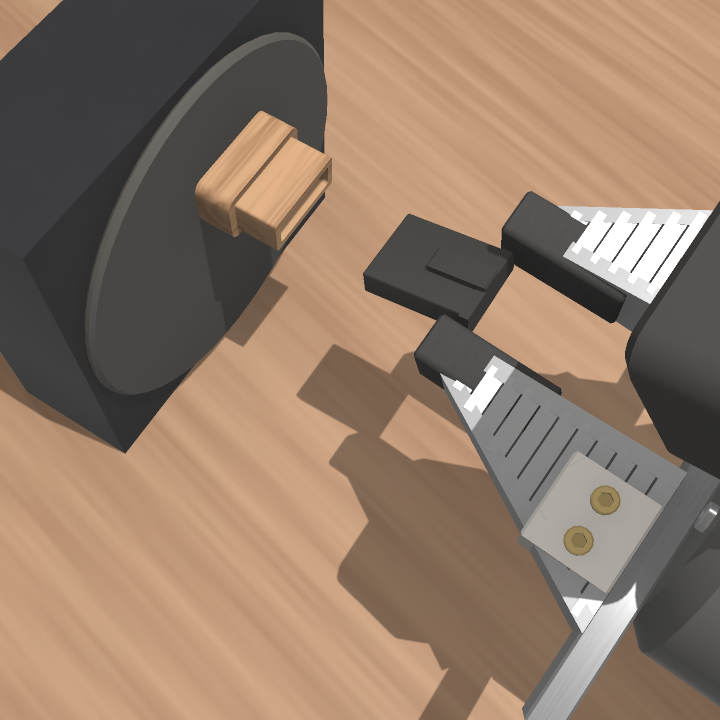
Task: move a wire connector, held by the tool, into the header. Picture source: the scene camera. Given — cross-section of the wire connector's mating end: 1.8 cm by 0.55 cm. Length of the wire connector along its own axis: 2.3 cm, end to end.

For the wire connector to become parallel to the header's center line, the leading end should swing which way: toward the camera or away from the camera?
toward

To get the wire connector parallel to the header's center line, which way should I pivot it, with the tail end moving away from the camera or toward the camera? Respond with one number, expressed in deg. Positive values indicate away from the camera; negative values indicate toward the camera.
8.0

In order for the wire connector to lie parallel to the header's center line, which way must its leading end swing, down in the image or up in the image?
up

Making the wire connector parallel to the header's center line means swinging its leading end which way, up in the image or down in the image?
up

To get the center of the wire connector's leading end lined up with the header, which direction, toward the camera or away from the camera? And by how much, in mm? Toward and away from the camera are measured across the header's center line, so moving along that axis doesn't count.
away, 11.2 mm

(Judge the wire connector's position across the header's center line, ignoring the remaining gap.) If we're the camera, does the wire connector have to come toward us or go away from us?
away from us

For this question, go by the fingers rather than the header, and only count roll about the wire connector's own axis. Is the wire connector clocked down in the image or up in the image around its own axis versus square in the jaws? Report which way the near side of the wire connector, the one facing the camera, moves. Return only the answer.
up

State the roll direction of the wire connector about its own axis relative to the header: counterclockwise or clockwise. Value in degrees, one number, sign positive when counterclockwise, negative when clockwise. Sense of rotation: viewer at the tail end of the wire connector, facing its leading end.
-4.8

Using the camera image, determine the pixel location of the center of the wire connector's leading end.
(386, 251)

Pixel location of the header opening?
(304, 204)

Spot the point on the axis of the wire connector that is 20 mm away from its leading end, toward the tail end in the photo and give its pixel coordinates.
(476, 287)

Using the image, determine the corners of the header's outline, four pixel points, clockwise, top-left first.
(328, 166), (328, 182), (281, 242), (280, 226)

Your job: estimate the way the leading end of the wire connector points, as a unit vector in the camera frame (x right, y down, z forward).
[-0.85, -0.38, 0.35]

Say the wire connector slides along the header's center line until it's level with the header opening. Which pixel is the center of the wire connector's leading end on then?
(287, 197)

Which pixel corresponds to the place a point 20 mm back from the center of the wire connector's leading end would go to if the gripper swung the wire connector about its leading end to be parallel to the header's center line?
(474, 298)
